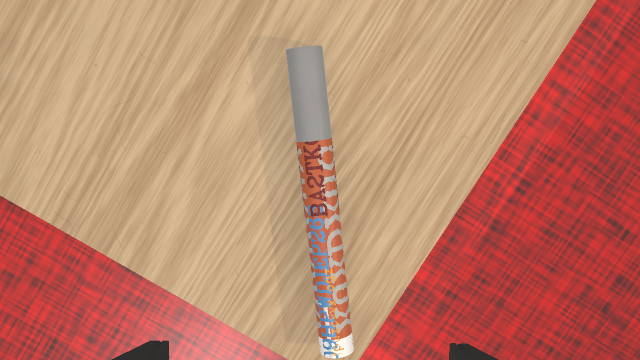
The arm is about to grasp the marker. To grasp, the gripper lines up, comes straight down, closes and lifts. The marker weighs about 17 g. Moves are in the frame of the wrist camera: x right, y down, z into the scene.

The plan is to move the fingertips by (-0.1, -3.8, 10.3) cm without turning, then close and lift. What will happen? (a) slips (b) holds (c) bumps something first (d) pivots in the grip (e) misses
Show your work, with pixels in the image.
Open fingertips: (229, 195) and (395, 197)
Their height above the table: 0.8 cm
Way in: clear.
The fingers overlap it by 0.8 cm from their tips.
Width at the pads: 1.6 cm
Once gripped, the pads press on it about 10° from head-on.
Weight: about 17 g
Center of mass: (321, 204), 0.4 cm horizontally from the middle of where it's gripped
The pads can hold that.
Answer: b
